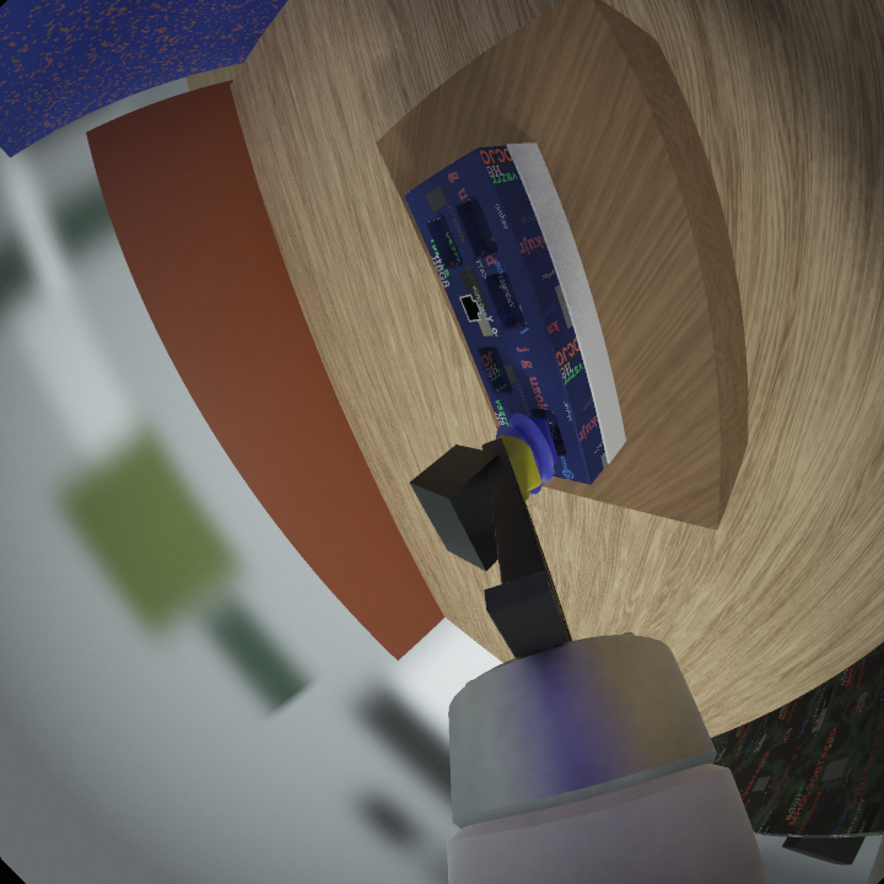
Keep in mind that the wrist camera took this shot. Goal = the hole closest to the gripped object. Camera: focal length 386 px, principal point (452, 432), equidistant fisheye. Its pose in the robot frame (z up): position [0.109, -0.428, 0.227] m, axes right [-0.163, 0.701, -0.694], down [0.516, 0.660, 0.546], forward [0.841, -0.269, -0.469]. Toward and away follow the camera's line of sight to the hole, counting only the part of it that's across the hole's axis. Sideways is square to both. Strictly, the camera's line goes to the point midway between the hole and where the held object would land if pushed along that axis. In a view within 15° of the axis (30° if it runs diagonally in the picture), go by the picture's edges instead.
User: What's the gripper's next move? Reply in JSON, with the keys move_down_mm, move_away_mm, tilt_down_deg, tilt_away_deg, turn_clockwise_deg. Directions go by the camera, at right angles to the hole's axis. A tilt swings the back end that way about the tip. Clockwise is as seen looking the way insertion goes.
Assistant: {"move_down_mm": 0.0, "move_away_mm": 0.0, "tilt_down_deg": 0, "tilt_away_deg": 0, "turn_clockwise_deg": 0}
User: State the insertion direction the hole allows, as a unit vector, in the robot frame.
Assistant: [0.00, 0.00, -1.00]
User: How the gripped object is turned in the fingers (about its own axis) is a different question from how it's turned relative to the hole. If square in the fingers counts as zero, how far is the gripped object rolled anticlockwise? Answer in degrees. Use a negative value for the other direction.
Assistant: 0
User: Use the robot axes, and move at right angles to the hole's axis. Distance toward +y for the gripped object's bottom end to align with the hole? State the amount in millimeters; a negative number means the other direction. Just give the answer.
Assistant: 0.0
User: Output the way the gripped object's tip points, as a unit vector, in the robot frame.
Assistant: [0.00, 0.00, -1.00]
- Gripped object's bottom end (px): (542, 438)
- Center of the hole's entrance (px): (548, 432)
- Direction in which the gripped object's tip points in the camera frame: [0.69, -0.55, 0.47]
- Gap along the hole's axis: 5.0 mm
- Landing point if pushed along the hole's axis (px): (548, 432)
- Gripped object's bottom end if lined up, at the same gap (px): (542, 438)
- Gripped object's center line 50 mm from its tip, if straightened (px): (476, 501)
